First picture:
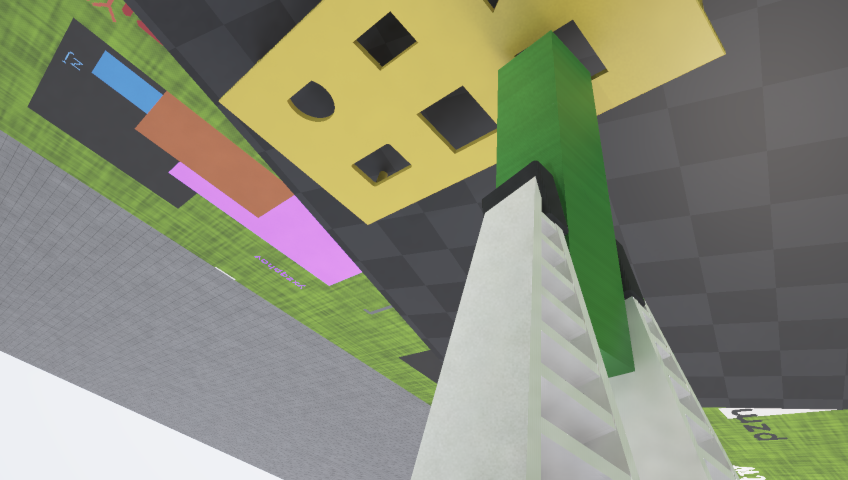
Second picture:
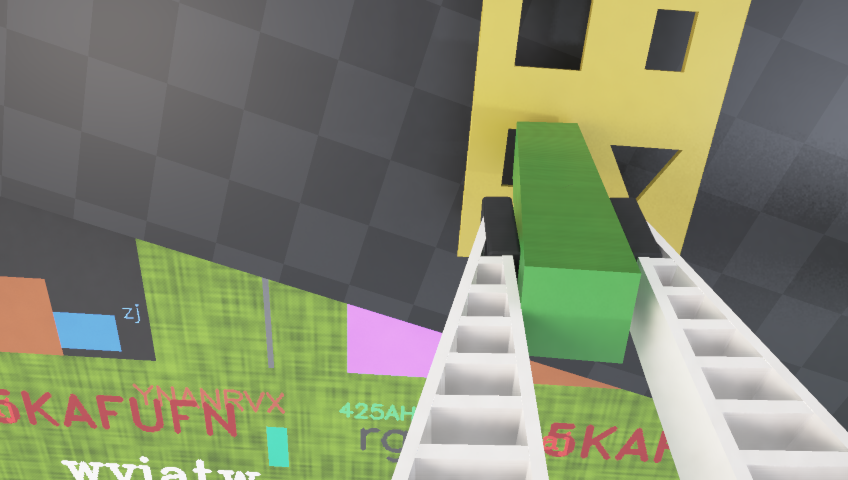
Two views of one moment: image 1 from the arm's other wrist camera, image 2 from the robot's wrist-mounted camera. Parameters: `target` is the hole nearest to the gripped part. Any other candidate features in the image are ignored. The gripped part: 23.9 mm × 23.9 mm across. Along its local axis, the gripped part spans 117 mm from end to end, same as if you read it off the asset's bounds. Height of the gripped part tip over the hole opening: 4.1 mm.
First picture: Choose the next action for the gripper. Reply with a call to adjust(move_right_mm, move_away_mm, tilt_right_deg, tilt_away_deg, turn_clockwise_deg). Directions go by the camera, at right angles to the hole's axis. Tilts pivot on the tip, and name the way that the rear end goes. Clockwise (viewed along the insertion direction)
adjust(5.7, -1.1, -8, -2, 4)

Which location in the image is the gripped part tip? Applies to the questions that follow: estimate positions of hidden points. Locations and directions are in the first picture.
[543, 71]

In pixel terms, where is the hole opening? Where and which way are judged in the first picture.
[560, 63]

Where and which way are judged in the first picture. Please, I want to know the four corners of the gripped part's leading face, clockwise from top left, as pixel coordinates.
[498, 70], [551, 29], [590, 72], [537, 107]

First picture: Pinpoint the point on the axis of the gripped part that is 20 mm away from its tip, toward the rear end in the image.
[546, 106]

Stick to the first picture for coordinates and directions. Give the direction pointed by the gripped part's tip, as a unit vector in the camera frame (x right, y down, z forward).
[0.09, -0.79, 0.60]

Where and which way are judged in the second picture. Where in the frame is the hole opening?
[533, 160]

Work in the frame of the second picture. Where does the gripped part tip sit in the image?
[544, 150]

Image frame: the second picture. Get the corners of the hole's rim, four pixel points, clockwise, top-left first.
[508, 128], [568, 132], [558, 190], [500, 186]

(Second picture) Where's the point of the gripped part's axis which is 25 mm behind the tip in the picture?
[548, 172]

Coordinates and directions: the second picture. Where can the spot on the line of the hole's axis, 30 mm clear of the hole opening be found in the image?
[547, 180]

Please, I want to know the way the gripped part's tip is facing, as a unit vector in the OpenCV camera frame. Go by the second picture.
[0.14, -0.46, 0.88]

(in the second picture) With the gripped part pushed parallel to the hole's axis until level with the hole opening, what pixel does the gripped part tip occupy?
[542, 148]

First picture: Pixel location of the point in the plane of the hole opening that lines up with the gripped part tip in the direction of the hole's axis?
[544, 65]
